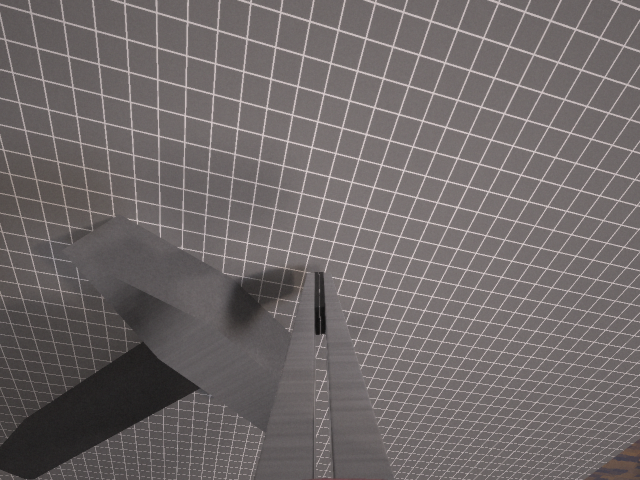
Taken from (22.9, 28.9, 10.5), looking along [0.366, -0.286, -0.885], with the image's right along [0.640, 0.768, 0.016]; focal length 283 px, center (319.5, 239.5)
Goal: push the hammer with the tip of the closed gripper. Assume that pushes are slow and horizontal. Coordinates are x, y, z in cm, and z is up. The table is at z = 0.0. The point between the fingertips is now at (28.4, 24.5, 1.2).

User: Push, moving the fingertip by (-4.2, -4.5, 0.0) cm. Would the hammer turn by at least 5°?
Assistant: Yes
